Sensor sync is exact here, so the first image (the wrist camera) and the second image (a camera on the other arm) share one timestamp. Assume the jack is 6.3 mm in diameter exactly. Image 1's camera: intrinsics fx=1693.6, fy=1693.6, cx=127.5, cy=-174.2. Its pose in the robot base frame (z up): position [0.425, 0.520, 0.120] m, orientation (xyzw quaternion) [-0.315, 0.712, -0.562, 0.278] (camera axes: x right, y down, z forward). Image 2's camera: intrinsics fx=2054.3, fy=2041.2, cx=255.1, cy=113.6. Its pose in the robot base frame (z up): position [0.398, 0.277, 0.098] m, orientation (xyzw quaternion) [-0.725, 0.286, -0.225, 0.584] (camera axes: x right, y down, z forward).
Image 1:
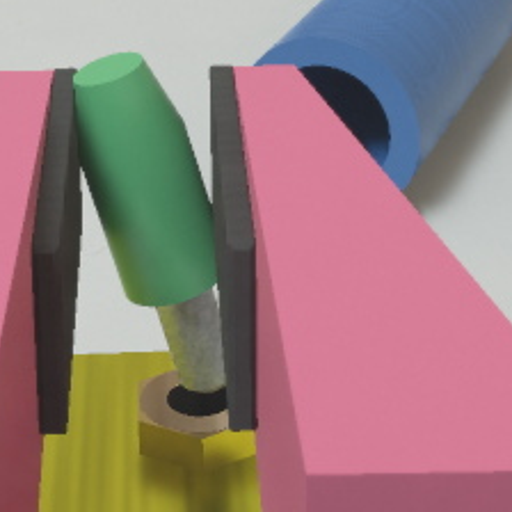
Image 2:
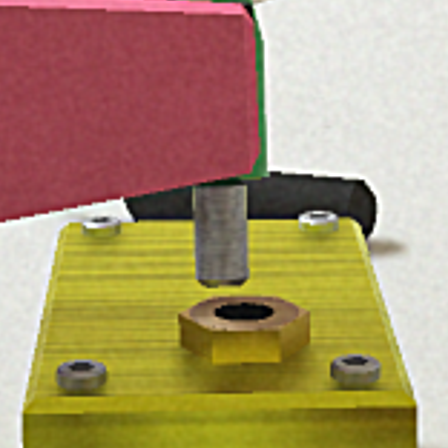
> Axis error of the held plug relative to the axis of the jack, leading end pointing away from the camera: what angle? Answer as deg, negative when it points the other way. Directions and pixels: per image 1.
1
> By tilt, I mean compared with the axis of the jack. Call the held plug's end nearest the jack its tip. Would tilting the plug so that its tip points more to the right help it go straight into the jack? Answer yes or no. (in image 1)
no
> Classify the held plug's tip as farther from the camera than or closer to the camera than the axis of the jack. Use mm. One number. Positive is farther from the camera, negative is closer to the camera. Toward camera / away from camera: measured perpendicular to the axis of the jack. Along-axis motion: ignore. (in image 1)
-2.2
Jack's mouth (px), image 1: (200, 398)
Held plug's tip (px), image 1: (211, 380)
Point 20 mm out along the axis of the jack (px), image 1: (192, 200)
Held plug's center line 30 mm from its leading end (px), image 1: (114, 87)
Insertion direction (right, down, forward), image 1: [0.04, 0.98, 0.21]
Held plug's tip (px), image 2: (222, 286)
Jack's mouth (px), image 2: (244, 312)
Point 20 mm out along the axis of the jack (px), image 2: (242, 122)
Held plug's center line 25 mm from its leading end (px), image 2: (215, 42)
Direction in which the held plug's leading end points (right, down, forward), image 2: [0.03, 1.00, -0.04]
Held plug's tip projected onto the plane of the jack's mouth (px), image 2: (222, 316)
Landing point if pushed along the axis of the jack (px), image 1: (212, 411)
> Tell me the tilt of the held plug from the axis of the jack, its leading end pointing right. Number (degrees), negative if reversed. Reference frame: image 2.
1
